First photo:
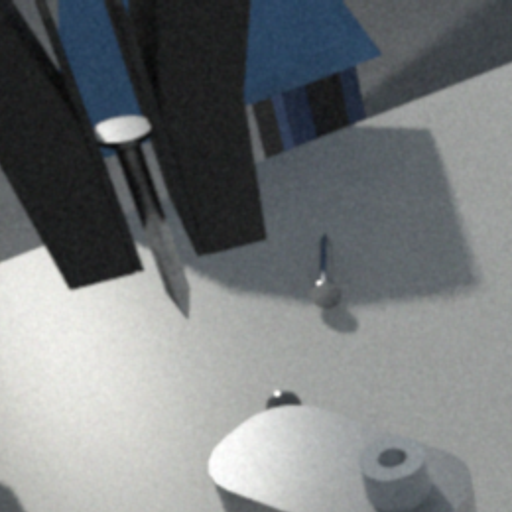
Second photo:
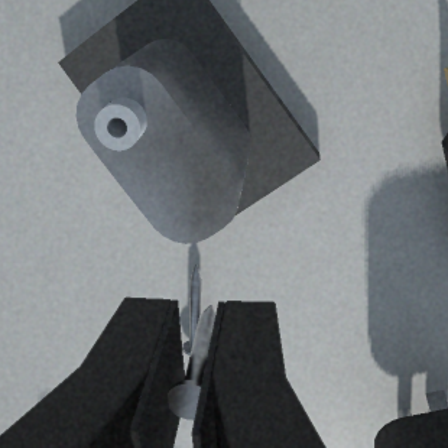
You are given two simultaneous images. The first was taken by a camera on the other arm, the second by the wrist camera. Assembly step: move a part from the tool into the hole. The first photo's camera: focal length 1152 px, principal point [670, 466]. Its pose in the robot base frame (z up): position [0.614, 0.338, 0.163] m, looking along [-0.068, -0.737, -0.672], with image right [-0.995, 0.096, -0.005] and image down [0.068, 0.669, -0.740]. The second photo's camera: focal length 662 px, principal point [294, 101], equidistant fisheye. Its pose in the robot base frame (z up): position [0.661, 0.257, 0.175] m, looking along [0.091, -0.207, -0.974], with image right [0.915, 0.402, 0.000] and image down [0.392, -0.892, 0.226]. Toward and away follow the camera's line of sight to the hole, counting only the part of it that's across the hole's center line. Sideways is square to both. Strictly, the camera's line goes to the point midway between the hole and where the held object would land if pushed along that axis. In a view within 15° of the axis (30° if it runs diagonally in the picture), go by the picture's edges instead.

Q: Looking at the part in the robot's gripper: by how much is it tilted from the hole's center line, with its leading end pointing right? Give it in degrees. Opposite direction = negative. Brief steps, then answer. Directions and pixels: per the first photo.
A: Leading end at [187, 318]
30 mm back along its center line: [122, 130]
If it were straight, that would be at [122, 131]
The difference has a component of 0.6 px left
At about 8.1 px/mm, that's 0.6 / 8.1 = 0.1 mm
Its rear end leans asin(0.1 / 30) = 0° that way
So: 0
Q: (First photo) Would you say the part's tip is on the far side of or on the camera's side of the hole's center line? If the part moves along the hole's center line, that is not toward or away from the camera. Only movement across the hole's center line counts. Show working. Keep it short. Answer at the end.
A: The first photo: leading end at [187, 318], hole at [391, 457]
The second photo: leading end at [211, 305], hole at [117, 127]
Let g be the gap along the axis, d the offset away from the first photo's camera, and s the offset to the right in the first photo
s ≈ -22.0 mm
In the first photo it looks 26.7 mm out along the axis: 0.76 g + 0.64 d + 0.06 s = 26.7
In the second photo it looks 36.8 mm across the axis (down is positive): 0.64 d - 0.77 s = 36.8
Solving: g = 10.7 mm, d = 31.0 mm
So: Far side
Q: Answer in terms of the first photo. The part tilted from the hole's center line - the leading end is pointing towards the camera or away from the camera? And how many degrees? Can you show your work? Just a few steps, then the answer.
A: Leading end at [187, 318]
30 mm back along its center line: [122, 130]
If it were straight, that would be at [122, 131]
The difference has a component of 0.5 px away from the camera
At about 3.2 px/mm, that's 0.5 / 3.2 = 0.2 mm
Its rear end leans asin(0.2 / 30) = 0° that way
So: 0 degrees
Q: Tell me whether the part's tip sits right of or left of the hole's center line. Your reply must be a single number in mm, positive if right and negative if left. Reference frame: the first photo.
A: -22.0
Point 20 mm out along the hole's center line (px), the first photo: [366, 344]
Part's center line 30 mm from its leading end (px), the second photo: [190, 401]
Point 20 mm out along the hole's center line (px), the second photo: [87, 159]
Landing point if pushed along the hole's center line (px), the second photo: [216, 280]
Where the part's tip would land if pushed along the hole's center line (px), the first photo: [206, 373]
